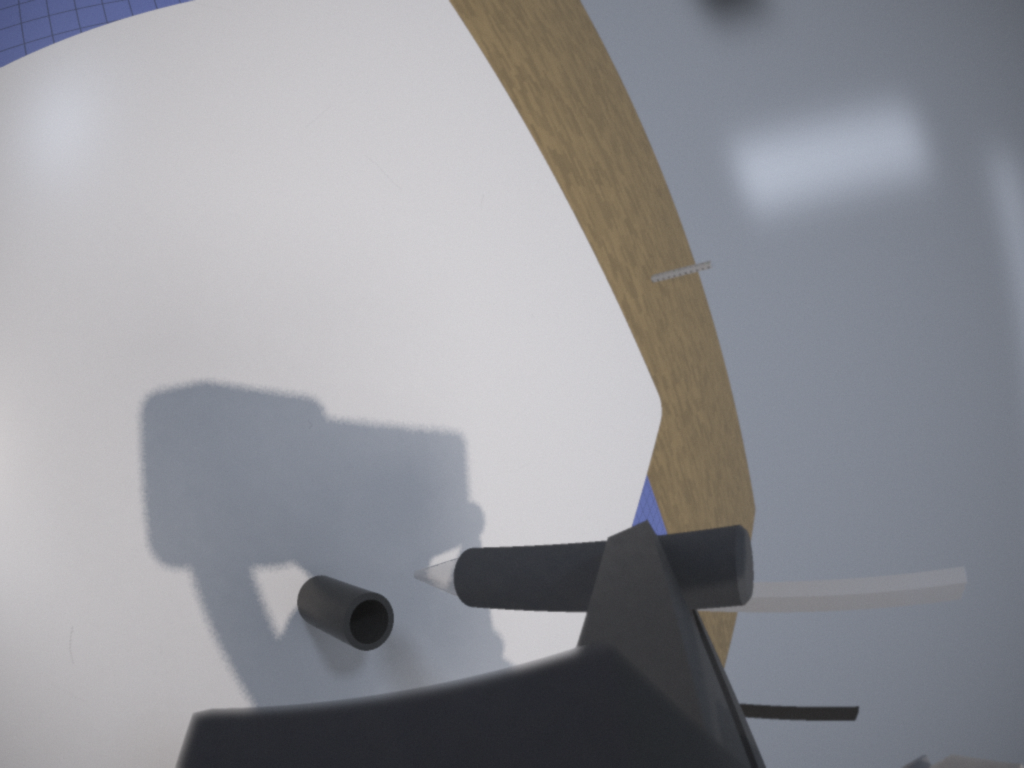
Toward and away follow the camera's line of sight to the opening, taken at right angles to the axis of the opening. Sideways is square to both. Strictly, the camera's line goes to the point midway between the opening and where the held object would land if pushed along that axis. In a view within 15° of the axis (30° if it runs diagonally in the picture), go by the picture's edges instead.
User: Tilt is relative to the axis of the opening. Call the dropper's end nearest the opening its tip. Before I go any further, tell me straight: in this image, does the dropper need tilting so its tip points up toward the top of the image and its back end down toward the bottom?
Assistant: Yes

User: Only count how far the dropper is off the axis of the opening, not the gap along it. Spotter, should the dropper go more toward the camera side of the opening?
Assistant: Yes

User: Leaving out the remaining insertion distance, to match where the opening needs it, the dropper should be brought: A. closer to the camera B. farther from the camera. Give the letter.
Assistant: A

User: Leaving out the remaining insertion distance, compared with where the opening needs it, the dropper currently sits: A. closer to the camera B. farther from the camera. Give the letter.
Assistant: B

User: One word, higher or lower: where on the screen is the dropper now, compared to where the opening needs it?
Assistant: higher

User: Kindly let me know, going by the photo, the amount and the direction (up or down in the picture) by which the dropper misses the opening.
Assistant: Up, 15.0 mm
